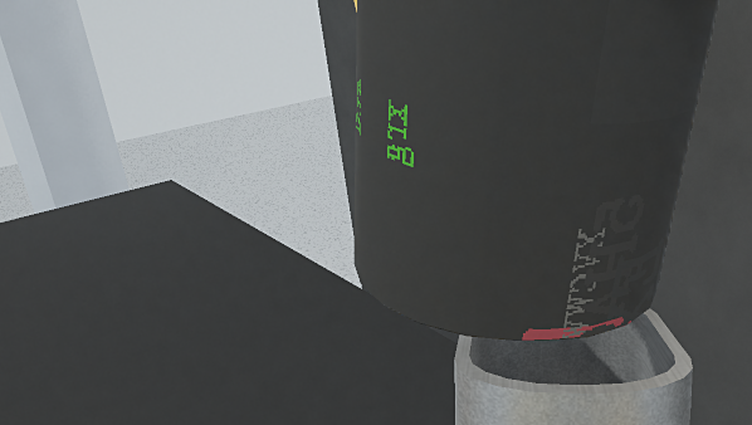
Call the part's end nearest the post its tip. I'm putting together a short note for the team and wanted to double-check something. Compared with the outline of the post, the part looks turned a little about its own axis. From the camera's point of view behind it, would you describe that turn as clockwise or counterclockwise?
Counterclockwise

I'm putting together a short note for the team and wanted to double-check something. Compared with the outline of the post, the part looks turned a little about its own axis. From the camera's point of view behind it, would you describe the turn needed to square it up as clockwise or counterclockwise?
Clockwise

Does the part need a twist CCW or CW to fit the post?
It needs a 9° twist CW.

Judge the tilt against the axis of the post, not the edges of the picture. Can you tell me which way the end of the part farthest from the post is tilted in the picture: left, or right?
Right

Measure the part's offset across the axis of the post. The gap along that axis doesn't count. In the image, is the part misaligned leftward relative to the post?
Yes

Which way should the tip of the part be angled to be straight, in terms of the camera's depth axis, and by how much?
Toward the camera, 16°

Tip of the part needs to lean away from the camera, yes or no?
No
